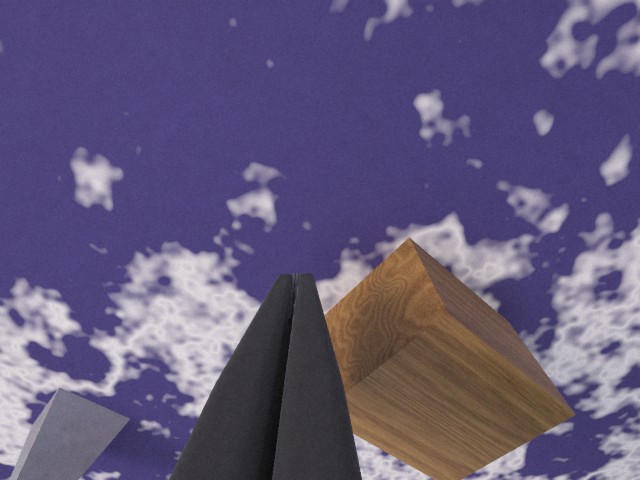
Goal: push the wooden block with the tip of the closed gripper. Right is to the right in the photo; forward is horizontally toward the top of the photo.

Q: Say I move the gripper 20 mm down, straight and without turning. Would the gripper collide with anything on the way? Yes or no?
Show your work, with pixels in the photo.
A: Path of the gripper's tip: (297, 299) to (300, 261)
Height above the table: 31 mm to 11 mm
Nothing is in the way.
Answer: No

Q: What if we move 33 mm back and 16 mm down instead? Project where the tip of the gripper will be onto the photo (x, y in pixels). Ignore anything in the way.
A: (302, 346)

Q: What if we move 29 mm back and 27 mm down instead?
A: (303, 318)

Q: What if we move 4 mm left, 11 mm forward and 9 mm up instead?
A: (276, 285)

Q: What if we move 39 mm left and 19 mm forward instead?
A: (137, 238)
